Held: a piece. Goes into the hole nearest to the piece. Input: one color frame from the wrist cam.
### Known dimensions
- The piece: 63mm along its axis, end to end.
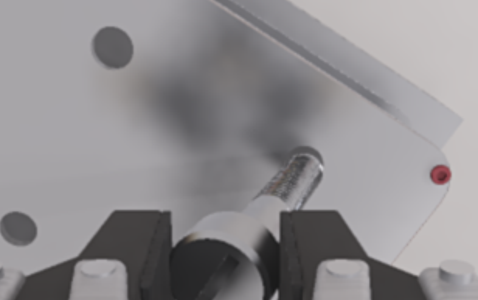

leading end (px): (304, 171)
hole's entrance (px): (303, 165)
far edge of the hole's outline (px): (308, 182)
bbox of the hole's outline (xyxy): [283, 145, 323, 183]
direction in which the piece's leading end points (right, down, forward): [0.33, -0.38, 0.86]
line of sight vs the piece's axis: 22°
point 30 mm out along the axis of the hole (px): (316, 207)
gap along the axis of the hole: 4.4 mm
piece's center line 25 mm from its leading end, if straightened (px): (315, 207)
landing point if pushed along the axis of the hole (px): (303, 166)

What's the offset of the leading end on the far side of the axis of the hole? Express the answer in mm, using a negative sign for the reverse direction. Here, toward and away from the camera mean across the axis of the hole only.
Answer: 0.3

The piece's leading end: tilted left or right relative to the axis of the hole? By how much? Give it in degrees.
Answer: 18° right

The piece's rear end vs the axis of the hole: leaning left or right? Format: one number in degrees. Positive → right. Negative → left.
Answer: -18

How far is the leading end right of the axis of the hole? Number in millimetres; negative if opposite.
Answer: -0.2
